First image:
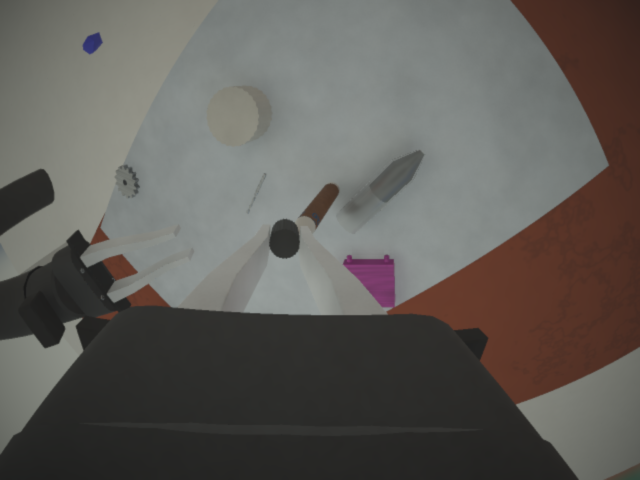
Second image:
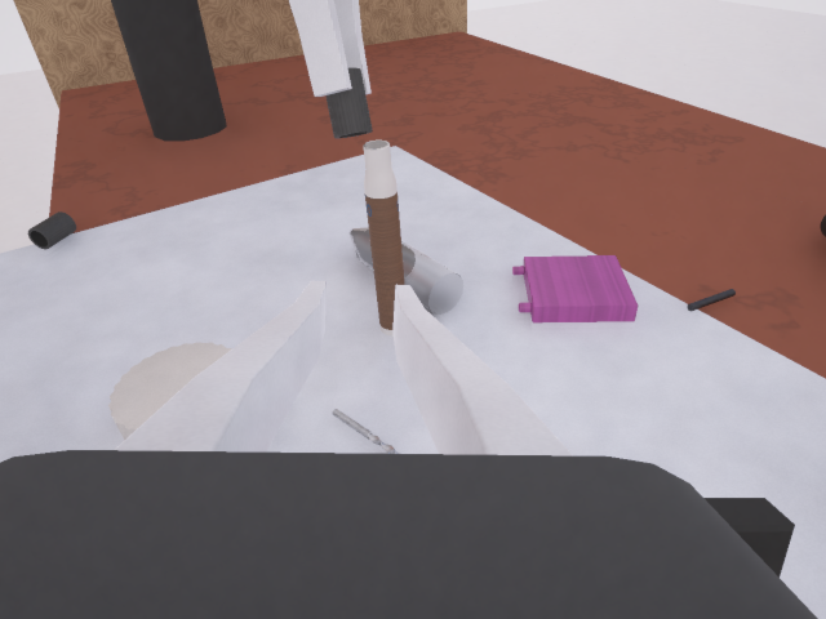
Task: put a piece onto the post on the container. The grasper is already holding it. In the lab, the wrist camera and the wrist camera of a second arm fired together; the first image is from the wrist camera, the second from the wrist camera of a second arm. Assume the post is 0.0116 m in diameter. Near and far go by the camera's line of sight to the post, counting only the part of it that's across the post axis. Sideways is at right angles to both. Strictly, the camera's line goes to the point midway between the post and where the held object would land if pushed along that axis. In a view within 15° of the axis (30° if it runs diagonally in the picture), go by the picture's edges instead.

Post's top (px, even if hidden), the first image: (294, 240)
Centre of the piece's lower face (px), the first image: (285, 231)
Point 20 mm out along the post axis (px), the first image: (282, 257)
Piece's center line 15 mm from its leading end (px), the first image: (284, 238)
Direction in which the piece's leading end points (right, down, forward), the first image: [-0.10, -0.28, 0.95]
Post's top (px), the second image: (376, 144)
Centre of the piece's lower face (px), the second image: (353, 134)
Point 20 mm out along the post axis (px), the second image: (371, 97)
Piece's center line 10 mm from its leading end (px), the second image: (348, 110)
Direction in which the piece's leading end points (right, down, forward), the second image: [0.18, 0.96, 0.22]
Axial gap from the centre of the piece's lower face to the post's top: 0.0054 m
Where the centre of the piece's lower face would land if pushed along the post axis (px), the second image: (355, 147)
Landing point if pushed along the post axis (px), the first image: (288, 228)
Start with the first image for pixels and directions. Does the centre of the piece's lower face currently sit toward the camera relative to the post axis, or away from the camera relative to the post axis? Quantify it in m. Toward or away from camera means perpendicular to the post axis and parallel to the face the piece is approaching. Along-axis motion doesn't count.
0.0047 m toward
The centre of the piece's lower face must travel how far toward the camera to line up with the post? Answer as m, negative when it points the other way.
-0.0047
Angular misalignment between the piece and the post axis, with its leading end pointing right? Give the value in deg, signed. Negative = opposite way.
-10
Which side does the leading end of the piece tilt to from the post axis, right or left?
Left
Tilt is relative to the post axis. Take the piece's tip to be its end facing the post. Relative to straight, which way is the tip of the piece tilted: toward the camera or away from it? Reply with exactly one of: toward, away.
away
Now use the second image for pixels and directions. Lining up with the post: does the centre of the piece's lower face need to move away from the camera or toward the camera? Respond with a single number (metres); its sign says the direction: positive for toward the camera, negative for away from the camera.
-0.0010
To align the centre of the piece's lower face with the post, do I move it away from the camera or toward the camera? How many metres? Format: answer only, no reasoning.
0.0010 m away
